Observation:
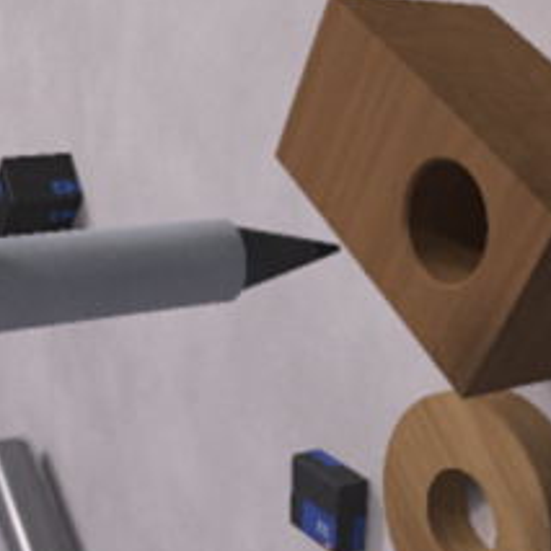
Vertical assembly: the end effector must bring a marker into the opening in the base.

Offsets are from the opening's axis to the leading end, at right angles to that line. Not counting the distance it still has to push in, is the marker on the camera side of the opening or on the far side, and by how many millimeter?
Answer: On the far side, 3 mm.
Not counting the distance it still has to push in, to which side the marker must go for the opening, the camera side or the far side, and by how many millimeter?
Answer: To the camera side, 3 mm.
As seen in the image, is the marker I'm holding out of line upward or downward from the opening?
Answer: downward
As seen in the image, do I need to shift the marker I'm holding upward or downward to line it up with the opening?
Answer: upward
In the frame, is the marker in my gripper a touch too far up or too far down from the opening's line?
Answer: down
